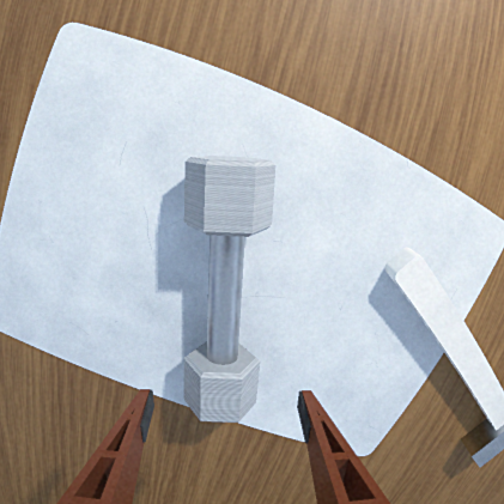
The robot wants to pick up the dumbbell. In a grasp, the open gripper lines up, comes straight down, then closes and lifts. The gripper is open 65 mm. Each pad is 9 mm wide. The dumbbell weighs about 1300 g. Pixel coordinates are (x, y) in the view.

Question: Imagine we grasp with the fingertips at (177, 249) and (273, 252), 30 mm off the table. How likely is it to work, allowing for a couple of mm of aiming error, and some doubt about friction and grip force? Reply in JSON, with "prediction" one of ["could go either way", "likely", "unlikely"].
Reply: {"prediction": "unlikely"}
